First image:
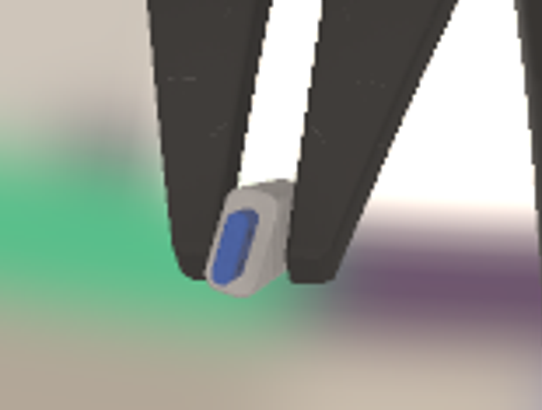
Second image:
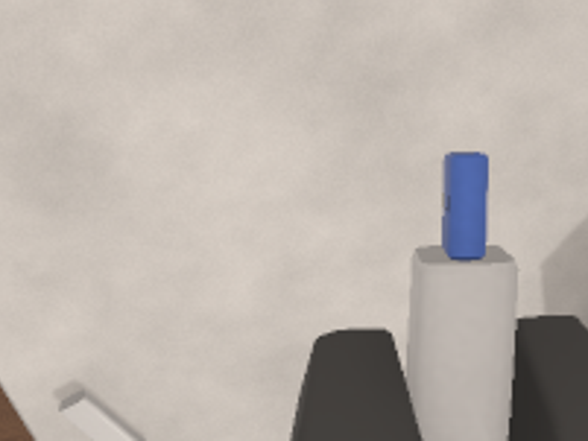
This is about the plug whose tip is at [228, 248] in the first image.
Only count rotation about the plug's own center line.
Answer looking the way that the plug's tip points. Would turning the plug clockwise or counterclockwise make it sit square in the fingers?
clockwise
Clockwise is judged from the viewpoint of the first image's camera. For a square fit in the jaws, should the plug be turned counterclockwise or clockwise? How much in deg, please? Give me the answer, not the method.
16° counterclockwise
